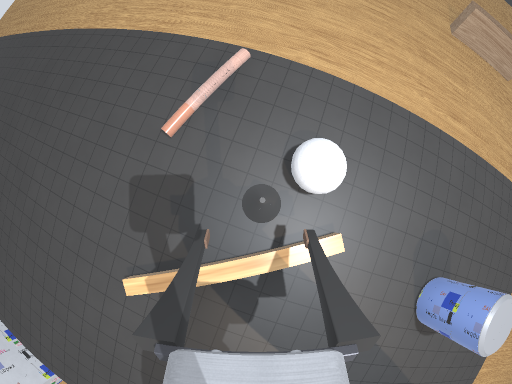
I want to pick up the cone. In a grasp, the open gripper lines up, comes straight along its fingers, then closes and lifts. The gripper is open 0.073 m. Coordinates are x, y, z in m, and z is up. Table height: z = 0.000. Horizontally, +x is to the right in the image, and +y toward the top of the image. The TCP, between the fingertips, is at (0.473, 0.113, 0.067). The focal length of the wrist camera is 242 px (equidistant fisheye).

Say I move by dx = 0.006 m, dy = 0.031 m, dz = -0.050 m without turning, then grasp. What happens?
It's held firmly, and lifts cleanly.

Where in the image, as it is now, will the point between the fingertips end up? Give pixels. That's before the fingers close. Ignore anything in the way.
(262, 199)
